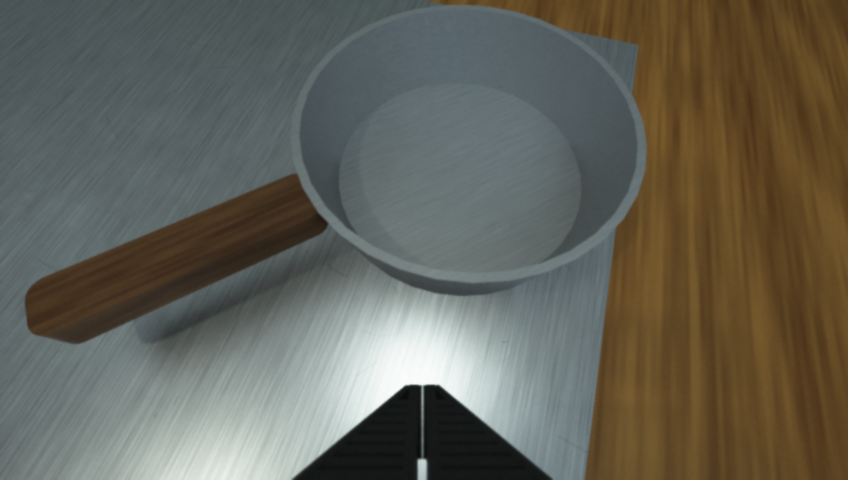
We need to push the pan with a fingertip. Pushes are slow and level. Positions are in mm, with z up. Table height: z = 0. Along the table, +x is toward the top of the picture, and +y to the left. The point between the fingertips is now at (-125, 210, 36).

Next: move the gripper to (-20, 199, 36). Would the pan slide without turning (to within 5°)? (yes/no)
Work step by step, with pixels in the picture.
The push goes from (422, 401) to (449, 132).
In the picture, it goes mostly up.
The center of mass is at (448, 164). Projected to the push's height, it's at (451, 132).
The push's line passes through the center of mass.
Pushing up, through the center of mass, slides it with almost no turn.
Answer: yes
